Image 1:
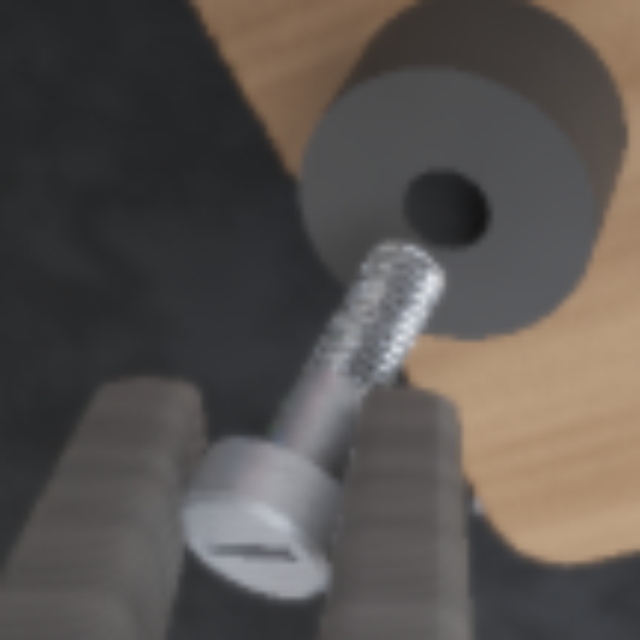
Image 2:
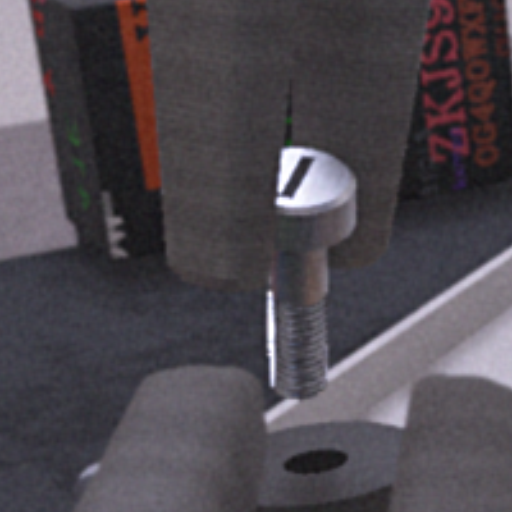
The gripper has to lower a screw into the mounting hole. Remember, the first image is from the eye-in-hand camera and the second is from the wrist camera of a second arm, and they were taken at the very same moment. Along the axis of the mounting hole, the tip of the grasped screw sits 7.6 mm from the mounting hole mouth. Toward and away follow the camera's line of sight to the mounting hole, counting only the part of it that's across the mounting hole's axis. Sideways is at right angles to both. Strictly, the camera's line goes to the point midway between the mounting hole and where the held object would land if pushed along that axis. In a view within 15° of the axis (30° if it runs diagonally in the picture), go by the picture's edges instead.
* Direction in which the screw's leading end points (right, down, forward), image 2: [-0.10, 0.78, 0.62]
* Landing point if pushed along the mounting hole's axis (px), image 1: (438, 208)
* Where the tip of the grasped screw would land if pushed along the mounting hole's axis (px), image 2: (311, 463)
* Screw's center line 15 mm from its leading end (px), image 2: (298, 243)
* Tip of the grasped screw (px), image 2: (299, 383)
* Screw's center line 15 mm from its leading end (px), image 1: (301, 457)
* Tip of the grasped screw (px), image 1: (408, 268)
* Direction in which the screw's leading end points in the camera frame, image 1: [0.36, -0.75, 0.55]
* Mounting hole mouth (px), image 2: (315, 461)
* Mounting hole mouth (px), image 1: (446, 210)
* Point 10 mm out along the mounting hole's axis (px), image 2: (301, 356)

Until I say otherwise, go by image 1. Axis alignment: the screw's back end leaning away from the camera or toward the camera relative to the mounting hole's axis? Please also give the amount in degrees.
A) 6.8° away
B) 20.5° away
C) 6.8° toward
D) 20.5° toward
B

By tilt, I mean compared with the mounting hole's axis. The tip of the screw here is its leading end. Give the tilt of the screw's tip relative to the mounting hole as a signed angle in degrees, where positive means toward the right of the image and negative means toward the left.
+3.0°

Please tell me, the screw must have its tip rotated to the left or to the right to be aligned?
To the left.
